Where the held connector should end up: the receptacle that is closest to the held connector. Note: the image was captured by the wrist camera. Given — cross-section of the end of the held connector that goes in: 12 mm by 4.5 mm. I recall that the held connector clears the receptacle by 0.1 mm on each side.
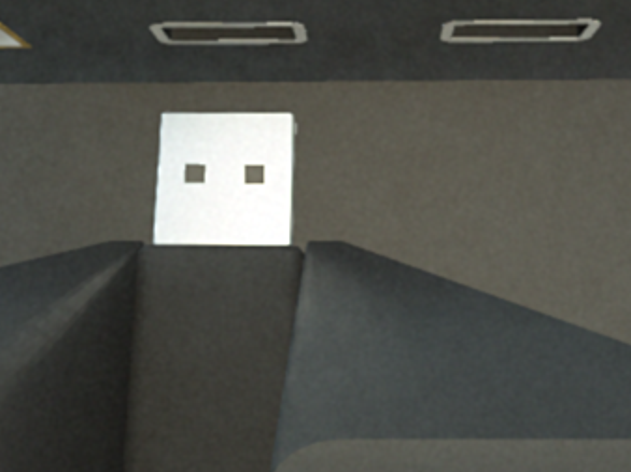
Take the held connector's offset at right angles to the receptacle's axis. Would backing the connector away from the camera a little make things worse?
Yes
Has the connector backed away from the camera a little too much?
Yes
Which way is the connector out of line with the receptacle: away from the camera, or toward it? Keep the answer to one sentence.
It is out of line away from the camera.
